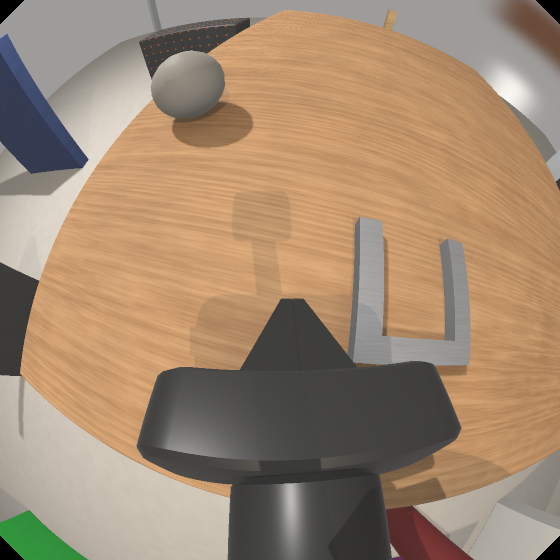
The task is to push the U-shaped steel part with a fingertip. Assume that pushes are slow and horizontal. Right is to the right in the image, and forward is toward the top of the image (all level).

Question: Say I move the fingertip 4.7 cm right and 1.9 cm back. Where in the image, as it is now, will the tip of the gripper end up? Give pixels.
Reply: [372, 333]

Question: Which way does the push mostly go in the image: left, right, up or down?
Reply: right

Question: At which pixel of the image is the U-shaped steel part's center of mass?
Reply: [418, 308]

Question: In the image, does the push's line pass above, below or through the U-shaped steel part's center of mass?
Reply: Below it

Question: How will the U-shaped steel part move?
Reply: It slides, and turns counterclockwise by about 15° (seen from above).

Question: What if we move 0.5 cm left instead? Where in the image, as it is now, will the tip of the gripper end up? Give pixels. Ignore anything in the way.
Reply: [283, 301]
